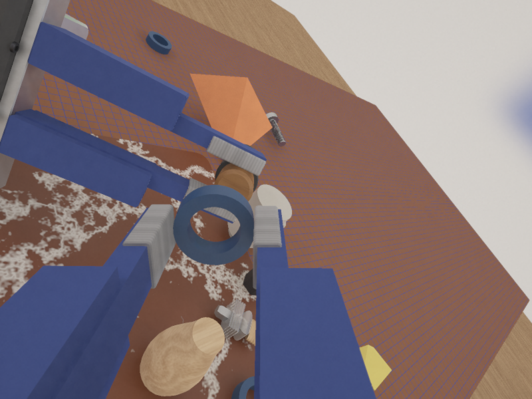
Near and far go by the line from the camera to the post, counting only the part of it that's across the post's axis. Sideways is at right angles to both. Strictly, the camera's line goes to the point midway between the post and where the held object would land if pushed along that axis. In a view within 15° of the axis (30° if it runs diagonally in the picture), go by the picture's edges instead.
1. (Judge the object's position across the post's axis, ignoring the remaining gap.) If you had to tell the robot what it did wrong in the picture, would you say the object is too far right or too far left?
I'd say it's too far left.
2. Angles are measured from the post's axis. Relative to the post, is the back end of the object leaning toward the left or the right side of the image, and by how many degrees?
Toward the right side, 6.6 degrees
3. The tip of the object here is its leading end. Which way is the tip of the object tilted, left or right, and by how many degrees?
Left, 6.6 degrees
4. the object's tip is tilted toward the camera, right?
yes
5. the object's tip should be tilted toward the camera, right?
no
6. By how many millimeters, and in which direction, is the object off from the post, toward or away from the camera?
5.7 mm away from the camera
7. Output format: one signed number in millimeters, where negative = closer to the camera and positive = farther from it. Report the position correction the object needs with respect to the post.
-5.7
